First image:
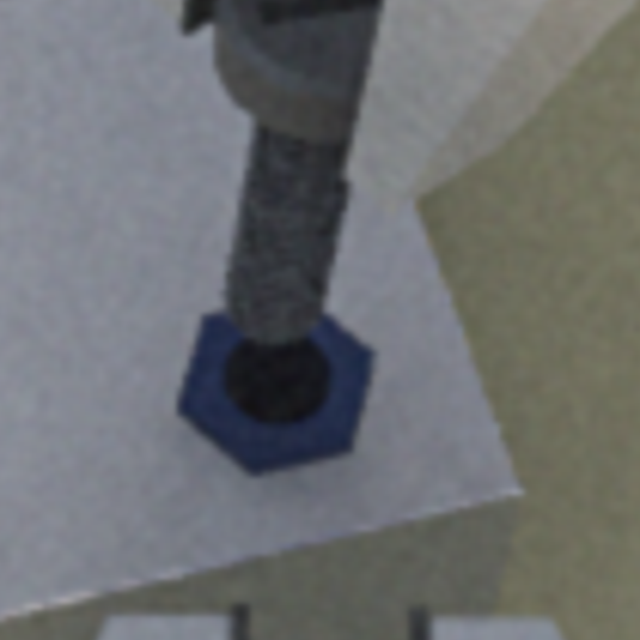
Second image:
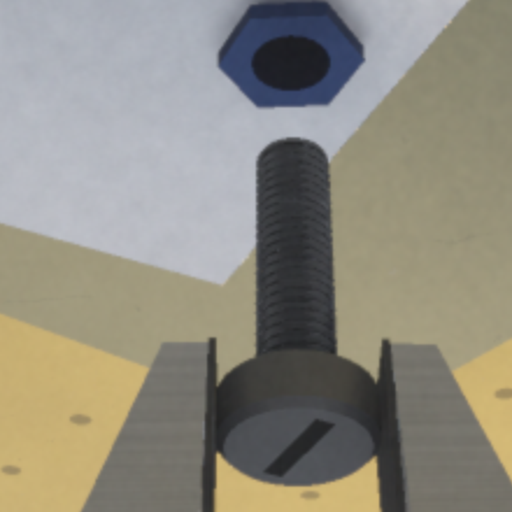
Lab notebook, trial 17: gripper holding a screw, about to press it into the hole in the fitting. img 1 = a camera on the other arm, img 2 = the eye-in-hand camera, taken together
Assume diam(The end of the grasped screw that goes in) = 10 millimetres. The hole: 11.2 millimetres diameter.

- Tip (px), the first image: (273, 303)
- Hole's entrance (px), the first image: (277, 376)
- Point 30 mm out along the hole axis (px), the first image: (292, 216)
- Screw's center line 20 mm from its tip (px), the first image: (297, 179)
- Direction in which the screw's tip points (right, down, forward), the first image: [-0.08, 0.50, 0.86]
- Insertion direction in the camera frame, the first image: [-0.02, 0.45, 0.89]
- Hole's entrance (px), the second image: (291, 63)
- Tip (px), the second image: (292, 161)
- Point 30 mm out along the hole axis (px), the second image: (293, 236)
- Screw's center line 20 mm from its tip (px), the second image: (294, 276)
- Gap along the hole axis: 16.3 mm
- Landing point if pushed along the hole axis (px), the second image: (291, 72)
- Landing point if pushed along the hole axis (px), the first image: (266, 386)
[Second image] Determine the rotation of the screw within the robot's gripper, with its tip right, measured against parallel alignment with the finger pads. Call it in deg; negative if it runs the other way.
-0.2
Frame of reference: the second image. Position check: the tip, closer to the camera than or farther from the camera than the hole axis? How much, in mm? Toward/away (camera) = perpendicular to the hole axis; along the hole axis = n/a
1.6 mm farther
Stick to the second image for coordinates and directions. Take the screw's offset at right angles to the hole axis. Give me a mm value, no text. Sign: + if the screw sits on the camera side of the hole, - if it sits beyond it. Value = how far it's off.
-1.6
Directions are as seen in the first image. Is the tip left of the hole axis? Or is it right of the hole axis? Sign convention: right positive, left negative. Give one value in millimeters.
-1.0
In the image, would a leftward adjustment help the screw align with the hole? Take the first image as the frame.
No
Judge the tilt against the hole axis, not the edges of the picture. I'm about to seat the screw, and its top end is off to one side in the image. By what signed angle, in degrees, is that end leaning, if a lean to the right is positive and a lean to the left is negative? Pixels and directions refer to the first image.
3.4°
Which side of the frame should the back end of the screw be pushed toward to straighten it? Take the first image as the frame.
Left
